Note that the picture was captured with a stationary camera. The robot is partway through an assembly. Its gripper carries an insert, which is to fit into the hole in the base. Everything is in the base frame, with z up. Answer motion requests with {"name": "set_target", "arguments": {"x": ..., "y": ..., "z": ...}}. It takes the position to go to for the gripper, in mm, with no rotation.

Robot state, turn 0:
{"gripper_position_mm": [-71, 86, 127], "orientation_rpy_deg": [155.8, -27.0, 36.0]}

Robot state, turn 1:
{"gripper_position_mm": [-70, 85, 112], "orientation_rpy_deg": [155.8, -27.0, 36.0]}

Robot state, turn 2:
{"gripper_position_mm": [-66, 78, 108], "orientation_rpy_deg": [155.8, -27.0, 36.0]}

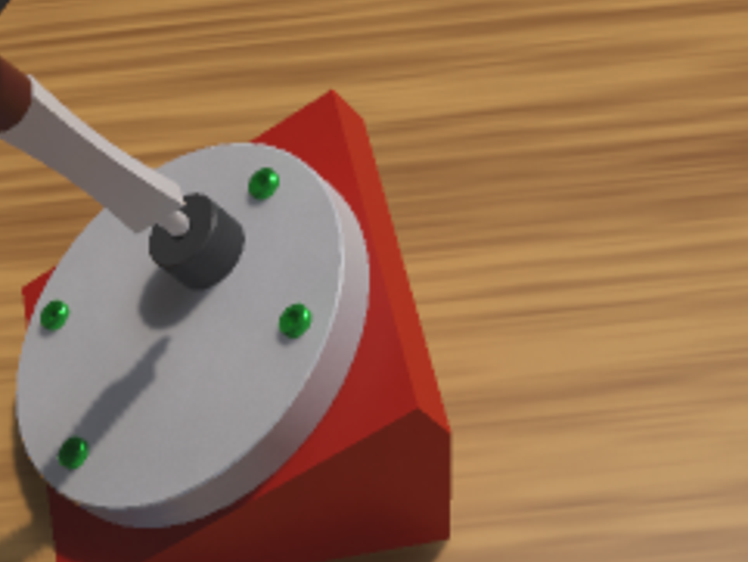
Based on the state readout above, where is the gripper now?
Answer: [-66, 78, 108]
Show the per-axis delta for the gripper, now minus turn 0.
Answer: [5, -8, -19]
